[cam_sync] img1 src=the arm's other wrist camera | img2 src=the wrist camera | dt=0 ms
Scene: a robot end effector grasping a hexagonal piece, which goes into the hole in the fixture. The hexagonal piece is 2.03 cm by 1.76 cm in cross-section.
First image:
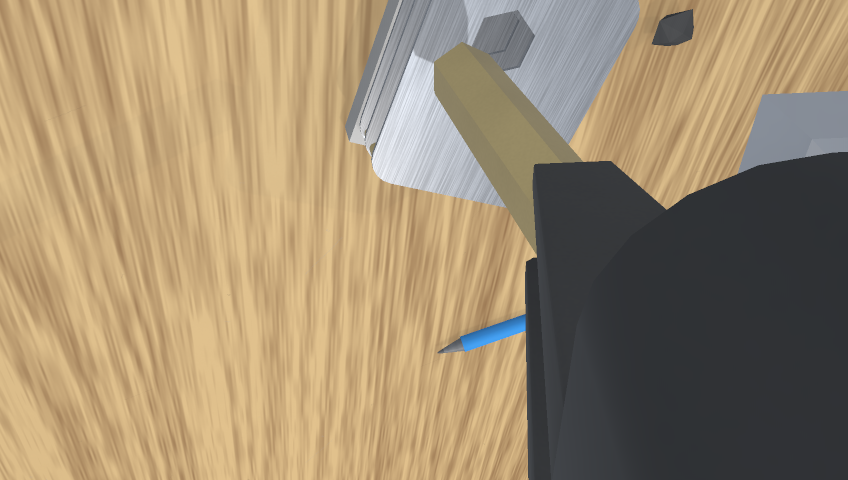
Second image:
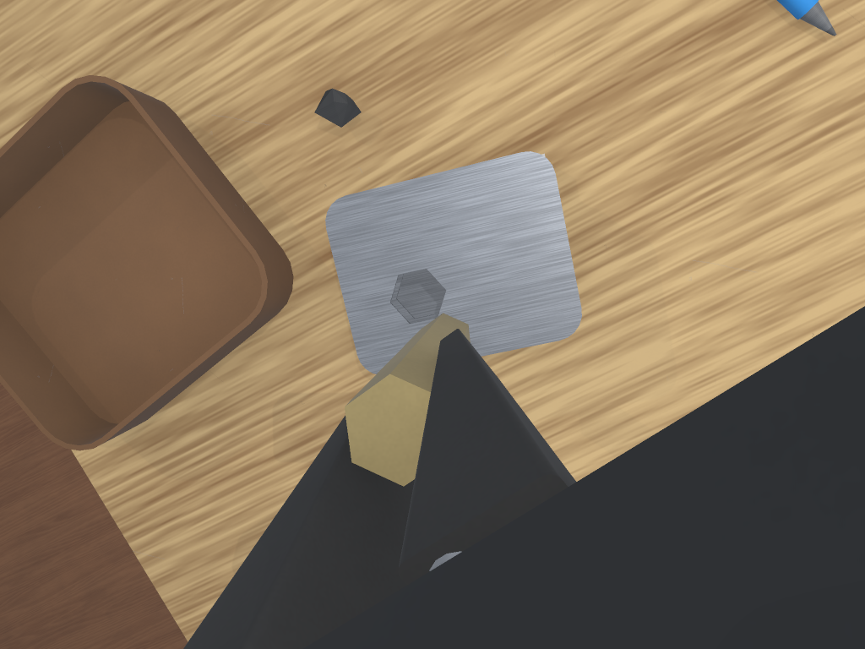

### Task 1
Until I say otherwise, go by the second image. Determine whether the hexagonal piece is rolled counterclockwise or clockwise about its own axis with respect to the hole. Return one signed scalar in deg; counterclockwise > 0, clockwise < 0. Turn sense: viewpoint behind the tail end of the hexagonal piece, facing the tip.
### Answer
24
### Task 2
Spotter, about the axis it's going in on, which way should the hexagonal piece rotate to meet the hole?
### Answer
Clockwise
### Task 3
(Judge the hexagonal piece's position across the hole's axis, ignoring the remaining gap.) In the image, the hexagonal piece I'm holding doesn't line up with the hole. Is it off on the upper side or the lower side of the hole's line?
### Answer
lower
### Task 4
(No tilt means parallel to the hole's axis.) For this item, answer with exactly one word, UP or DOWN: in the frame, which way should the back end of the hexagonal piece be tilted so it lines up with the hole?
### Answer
DOWN
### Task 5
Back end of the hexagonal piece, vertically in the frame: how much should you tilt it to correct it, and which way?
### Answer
2°, down
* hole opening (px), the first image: (502, 43)
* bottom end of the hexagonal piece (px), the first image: (461, 73)
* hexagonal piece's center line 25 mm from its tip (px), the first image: (489, 110)
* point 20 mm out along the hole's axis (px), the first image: (524, 67)
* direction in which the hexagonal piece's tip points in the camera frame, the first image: [-0.26, -0.62, 0.74]
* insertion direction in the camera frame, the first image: [-0.24, -0.61, 0.76]
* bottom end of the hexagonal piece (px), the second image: (446, 340)
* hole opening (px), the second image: (418, 296)
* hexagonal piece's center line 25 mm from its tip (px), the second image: (439, 351)
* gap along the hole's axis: 16.1 mm
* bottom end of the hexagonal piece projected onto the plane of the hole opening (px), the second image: (449, 333)
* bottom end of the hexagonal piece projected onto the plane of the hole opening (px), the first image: (447, 53)
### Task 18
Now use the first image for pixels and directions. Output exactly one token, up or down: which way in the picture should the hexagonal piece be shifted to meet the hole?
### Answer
up
